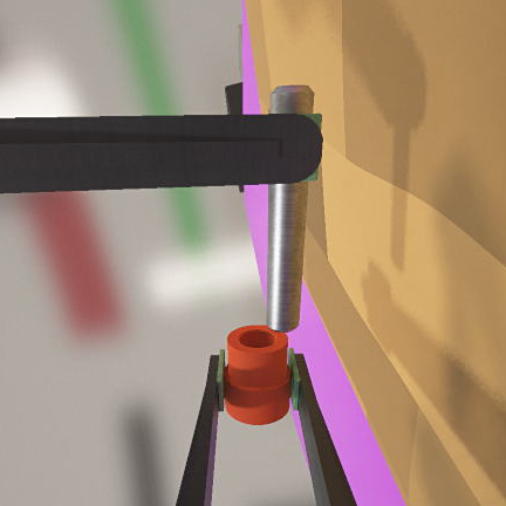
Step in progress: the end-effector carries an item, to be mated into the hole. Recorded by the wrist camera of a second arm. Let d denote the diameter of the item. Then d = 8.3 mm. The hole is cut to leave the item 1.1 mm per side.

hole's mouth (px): (257, 338)
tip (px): (282, 327)
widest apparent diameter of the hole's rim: 37 px
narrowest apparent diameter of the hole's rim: 17 px
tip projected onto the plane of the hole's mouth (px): (281, 355)
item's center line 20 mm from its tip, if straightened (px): (285, 248)

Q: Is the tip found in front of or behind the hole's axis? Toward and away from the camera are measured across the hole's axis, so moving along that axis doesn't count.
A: in front

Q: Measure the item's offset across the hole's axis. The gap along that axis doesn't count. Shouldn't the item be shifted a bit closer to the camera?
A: No

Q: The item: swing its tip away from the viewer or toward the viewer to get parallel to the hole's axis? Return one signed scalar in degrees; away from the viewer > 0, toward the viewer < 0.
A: 0.0
